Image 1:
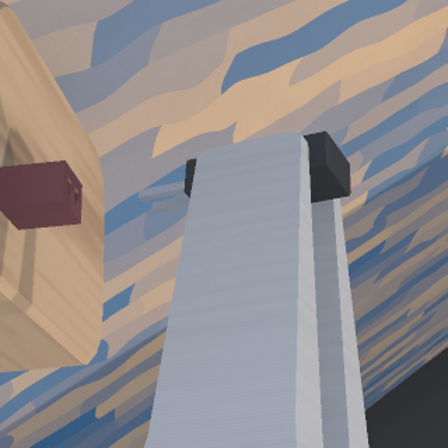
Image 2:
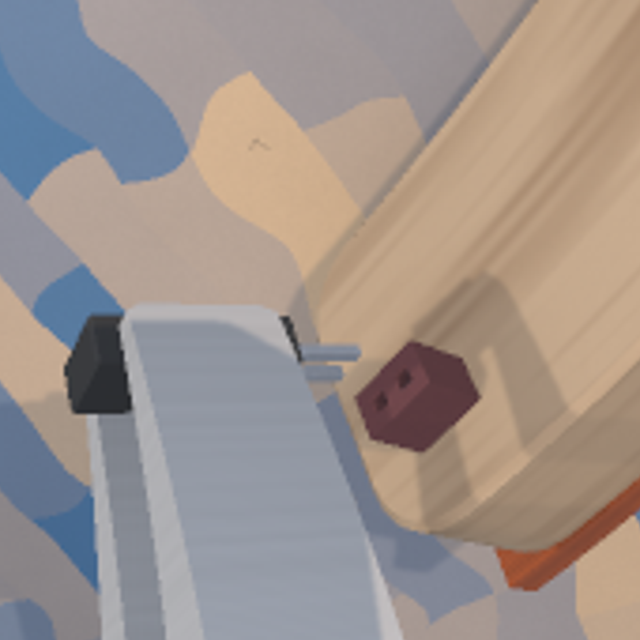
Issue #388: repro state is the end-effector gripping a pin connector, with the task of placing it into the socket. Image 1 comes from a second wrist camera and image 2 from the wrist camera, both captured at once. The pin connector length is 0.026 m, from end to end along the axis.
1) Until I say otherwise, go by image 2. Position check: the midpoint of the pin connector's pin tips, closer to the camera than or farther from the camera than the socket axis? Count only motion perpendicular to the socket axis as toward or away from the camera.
Closer
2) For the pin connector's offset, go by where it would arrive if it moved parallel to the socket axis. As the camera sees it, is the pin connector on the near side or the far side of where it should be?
the near side
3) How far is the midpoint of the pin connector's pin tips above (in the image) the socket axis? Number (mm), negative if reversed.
1
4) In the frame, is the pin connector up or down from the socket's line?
It's up from the line in the frame.
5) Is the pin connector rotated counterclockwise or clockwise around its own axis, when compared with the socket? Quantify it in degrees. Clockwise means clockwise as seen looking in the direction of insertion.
Clockwise, 9.0°
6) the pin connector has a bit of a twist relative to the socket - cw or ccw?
cw
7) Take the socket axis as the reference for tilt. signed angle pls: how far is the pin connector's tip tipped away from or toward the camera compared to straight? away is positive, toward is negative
-10.5°
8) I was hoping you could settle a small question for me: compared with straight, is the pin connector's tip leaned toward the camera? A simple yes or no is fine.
Yes
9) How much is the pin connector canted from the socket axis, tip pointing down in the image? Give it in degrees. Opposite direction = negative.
-14.1
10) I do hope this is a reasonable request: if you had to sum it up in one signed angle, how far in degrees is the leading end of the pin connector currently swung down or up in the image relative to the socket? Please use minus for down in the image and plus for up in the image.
+14.1°
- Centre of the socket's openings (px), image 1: (73, 192)
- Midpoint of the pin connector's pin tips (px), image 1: (147, 201)
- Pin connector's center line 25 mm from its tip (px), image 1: (333, 164)
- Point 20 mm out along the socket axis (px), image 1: (231, 177)
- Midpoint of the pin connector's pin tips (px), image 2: (348, 363)
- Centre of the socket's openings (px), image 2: (390, 390)
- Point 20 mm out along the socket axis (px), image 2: (236, 344)
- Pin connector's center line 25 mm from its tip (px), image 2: (88, 365)
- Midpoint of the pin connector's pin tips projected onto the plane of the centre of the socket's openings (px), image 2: (412, 383)
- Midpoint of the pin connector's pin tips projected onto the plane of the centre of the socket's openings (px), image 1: (78, 208)
